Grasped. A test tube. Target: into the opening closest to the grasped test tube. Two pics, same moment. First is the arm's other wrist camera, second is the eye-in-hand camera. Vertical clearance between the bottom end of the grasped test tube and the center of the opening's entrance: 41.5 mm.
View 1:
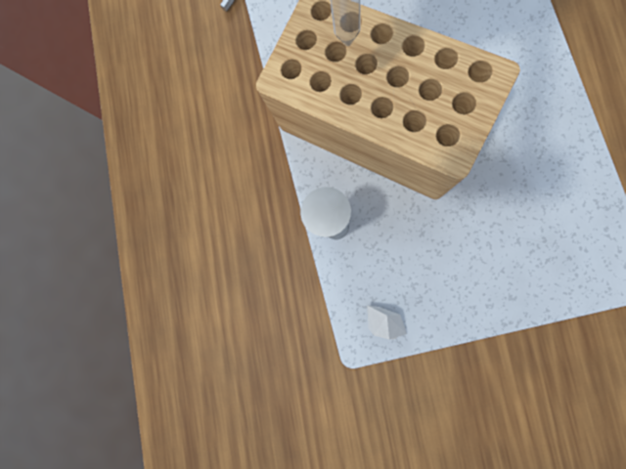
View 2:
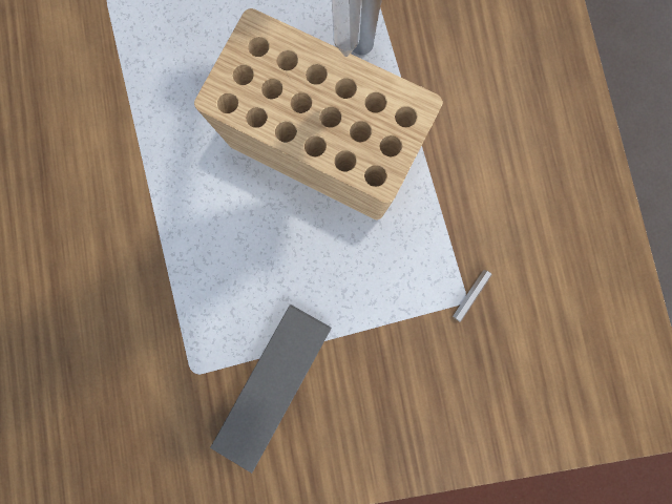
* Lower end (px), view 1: (348, 43)
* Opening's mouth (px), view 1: (350, 94)
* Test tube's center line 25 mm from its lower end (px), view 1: (345, 6)
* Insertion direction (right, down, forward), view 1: [0.14, 0.08, 0.99]
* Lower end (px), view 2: (346, 53)
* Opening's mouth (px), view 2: (345, 87)
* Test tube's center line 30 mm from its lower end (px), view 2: (346, 8)
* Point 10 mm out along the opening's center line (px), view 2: (345, 78)
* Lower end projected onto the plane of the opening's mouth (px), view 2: (345, 96)
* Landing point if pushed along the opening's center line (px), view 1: (350, 85)
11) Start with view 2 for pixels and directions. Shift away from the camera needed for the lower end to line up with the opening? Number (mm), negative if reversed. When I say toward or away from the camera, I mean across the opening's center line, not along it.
5.6
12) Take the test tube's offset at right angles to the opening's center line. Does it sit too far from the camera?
No.
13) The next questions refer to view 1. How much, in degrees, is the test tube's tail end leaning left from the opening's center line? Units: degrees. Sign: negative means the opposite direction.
0
